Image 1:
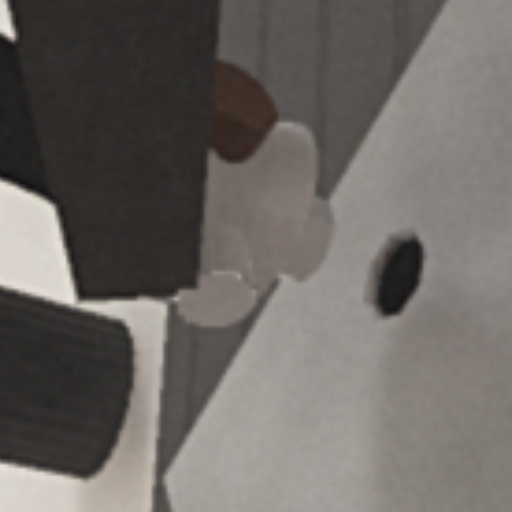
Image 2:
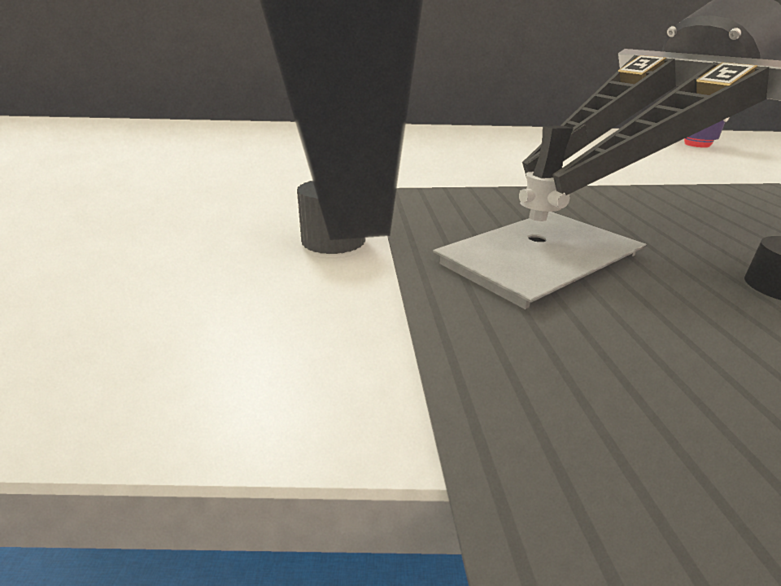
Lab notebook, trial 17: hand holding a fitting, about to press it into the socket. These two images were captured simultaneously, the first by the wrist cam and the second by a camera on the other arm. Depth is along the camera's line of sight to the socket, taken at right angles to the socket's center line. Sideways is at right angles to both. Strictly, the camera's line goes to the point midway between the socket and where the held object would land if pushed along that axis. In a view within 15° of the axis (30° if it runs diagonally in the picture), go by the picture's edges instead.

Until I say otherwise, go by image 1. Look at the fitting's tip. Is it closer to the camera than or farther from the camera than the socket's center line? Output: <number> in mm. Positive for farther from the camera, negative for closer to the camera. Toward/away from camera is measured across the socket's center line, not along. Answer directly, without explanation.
2
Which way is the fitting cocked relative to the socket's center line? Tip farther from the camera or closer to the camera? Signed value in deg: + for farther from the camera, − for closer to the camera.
1
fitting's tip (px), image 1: (310, 243)
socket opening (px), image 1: (393, 275)
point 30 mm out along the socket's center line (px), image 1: (163, 193)
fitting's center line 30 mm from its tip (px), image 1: (67, 139)
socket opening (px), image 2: (537, 238)
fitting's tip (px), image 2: (537, 218)
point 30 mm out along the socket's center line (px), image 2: (547, 183)
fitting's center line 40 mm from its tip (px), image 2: (554, 141)
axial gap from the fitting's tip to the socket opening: 11 mm
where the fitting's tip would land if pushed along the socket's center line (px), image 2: (534, 237)
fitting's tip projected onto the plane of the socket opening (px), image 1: (386, 270)
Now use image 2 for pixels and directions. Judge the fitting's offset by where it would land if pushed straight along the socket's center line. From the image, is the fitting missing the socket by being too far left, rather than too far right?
Yes
